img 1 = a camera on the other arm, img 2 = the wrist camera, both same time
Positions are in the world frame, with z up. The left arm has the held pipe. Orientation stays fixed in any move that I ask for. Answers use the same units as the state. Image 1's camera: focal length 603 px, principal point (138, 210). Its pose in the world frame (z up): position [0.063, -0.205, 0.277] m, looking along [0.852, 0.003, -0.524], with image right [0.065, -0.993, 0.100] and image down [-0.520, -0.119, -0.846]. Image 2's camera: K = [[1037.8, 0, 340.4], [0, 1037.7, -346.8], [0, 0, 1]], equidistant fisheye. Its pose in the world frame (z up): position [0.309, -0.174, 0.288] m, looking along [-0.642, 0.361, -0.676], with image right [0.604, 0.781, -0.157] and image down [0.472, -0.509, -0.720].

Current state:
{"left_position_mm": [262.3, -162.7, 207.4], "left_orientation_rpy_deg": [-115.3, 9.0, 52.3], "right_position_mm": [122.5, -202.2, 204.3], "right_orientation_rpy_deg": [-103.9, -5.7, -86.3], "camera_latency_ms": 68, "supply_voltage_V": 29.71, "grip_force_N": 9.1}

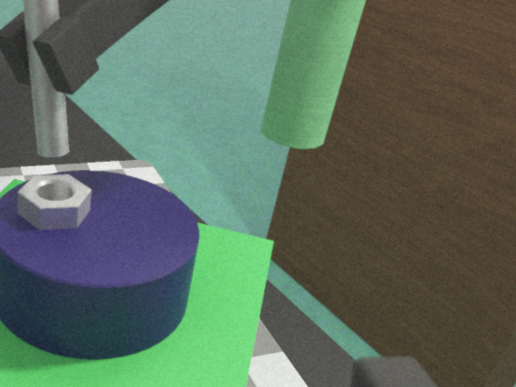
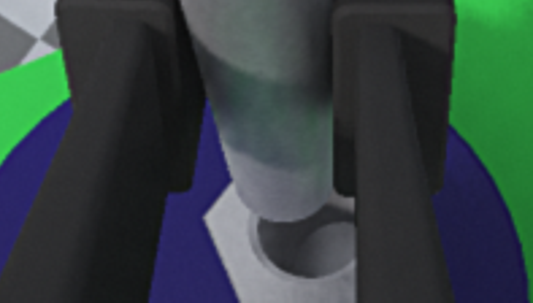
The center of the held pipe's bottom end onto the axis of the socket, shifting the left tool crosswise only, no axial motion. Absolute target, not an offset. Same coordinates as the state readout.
[263.3, -163.6, 207.4]
